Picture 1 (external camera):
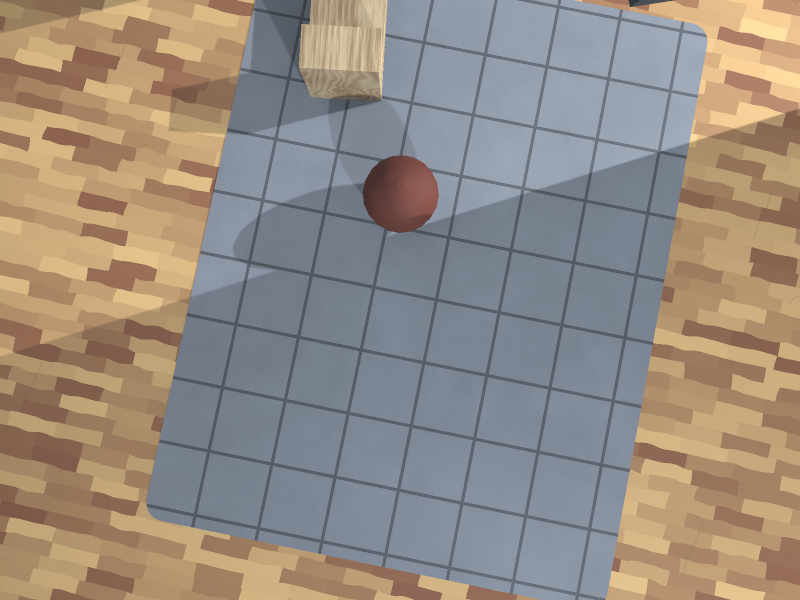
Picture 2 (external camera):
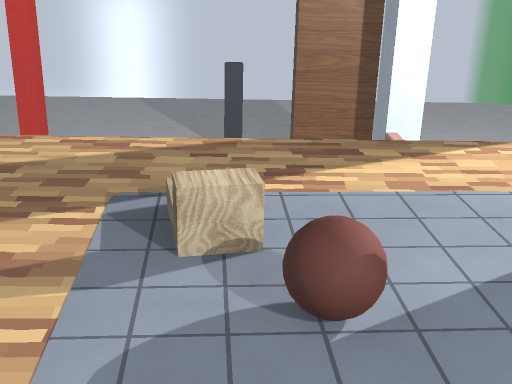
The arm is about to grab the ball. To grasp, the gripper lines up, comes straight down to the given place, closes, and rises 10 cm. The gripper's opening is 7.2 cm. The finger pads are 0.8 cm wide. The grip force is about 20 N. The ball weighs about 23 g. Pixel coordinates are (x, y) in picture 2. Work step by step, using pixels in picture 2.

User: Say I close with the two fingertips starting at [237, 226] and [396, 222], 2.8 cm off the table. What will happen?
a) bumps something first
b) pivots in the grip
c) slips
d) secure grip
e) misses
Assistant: Way in: clear.
Between the pads: nothing. They close 0.4 cm to the side of it.
Answer: e
